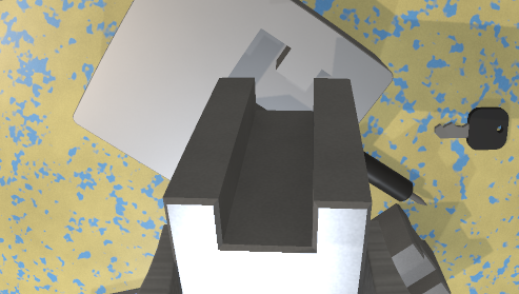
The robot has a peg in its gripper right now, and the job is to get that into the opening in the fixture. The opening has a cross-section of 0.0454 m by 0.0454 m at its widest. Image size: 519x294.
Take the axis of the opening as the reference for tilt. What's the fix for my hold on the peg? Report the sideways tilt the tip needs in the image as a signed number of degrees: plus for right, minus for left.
-3°

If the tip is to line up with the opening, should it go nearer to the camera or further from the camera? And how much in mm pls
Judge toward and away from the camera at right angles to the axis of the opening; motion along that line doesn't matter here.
Further, 2 mm

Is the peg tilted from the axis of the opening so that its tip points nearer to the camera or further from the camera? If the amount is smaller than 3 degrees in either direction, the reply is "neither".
Nearer

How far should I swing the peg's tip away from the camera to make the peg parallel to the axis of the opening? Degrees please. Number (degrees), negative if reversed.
6

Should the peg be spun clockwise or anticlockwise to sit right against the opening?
clockwise

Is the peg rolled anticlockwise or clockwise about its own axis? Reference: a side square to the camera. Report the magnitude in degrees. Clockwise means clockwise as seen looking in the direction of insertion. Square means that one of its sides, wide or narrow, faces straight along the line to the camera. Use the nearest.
Anticlockwise, 6 degrees

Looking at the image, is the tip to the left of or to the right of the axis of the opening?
Right

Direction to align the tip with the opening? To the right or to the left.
Left
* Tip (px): [285, 134]
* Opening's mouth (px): [275, 101]
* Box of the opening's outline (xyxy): [206, 34, 346, 163]
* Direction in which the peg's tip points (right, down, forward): [0.08, -0.56, 0.82]
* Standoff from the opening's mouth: 45 mm
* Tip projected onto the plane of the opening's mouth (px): [284, 98]
